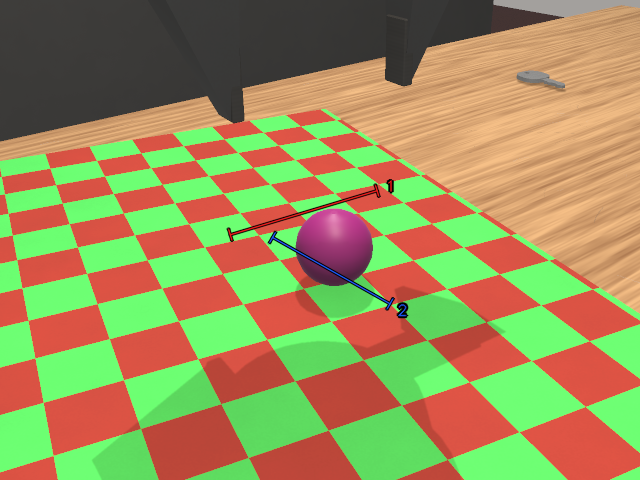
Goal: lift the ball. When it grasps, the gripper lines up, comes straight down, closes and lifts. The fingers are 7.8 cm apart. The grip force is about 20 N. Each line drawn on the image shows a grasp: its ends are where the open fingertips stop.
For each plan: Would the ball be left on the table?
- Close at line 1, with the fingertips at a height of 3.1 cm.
Yes
